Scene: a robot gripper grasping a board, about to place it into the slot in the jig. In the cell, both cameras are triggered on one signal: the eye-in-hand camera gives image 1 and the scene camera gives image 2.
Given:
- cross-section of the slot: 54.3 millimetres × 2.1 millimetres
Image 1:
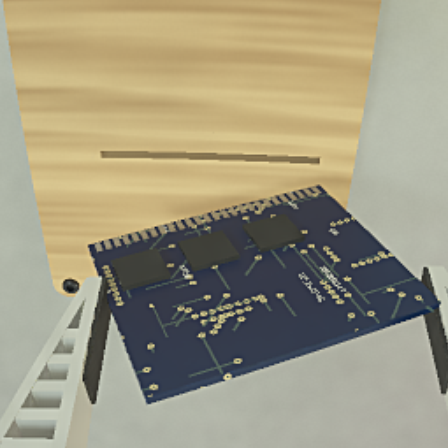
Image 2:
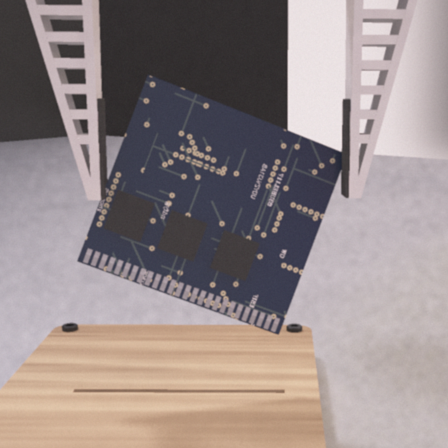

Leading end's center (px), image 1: (207, 215)

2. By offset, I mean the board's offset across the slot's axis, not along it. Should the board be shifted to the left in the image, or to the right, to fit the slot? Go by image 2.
It should be shifted to the left.

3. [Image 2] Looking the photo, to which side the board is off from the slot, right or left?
Right

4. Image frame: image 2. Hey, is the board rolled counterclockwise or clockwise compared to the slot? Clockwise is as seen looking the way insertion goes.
Counterclockwise

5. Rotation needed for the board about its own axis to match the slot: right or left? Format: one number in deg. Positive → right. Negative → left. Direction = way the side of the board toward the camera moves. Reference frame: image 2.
-4.9
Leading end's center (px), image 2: (179, 298)
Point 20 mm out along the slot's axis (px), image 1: (206, 208)
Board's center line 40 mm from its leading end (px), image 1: (281, 319)
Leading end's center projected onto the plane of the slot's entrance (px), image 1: (211, 151)
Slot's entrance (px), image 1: (209, 156)
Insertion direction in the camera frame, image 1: [0.01, -0.71, 0.70]

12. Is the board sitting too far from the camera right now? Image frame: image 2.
Yes
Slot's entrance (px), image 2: (179, 391)

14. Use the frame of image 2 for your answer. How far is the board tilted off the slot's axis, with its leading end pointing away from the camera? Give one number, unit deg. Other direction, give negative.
-9.8

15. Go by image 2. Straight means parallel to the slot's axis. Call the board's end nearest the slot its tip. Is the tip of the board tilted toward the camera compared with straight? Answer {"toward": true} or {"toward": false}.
{"toward": true}
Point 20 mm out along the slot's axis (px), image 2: (177, 316)
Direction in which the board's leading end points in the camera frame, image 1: [-0.35, -0.52, 0.78]
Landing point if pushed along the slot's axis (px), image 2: (181, 388)

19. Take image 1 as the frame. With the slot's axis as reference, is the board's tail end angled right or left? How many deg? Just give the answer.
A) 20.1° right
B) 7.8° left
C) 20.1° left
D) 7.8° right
A
